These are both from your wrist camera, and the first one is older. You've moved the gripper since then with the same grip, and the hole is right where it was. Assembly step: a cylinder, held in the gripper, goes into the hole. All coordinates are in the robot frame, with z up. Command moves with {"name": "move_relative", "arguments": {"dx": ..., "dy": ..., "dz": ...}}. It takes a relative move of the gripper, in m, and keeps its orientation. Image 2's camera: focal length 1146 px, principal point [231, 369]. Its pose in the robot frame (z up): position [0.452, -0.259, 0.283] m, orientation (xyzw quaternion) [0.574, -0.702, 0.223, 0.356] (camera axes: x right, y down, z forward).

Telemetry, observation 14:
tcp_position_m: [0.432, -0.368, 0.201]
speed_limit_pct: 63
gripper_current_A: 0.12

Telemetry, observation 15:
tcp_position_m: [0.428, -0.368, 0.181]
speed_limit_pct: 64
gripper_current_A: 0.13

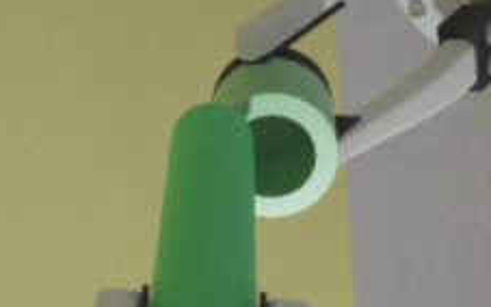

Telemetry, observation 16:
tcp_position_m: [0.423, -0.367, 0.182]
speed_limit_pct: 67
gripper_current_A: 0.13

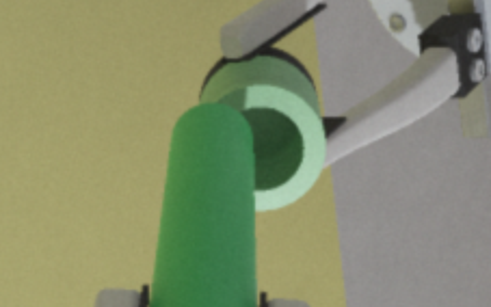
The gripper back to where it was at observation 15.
{"name": "move_relative", "arguments": {"dx": 0.005, "dy": -0.001, "dz": -0.001}}
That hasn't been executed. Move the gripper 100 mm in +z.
{"name": "move_relative", "arguments": {"dx": 0.000, "dy": 0.000, "dz": 0.100}}
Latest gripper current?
0.13 A
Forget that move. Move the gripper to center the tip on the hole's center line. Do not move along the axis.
{"name": "move_relative", "arguments": {"dx": -0.005, "dy": -0.006, "dz": 0.005}}
